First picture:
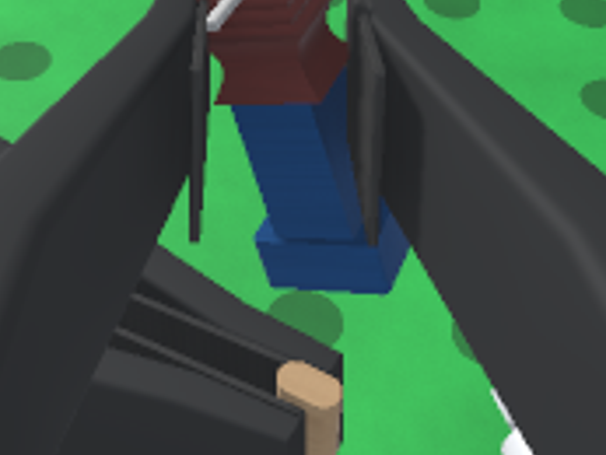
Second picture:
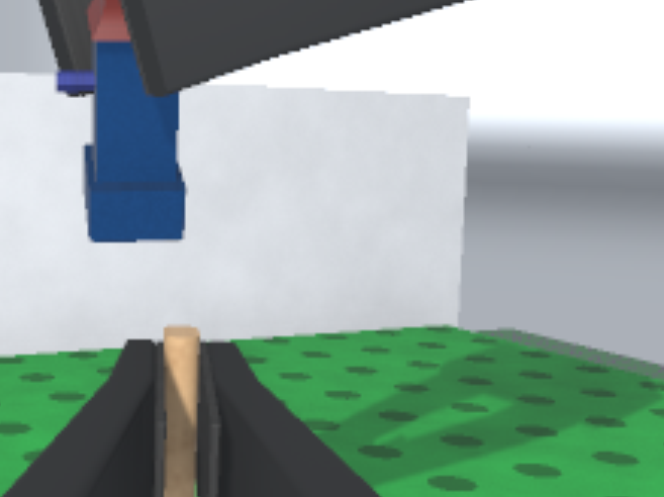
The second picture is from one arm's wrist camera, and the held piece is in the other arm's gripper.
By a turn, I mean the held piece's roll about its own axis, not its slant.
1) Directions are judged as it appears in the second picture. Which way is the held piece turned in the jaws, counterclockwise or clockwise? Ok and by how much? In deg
clockwise, 25°

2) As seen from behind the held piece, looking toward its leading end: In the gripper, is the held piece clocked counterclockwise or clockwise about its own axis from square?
clockwise
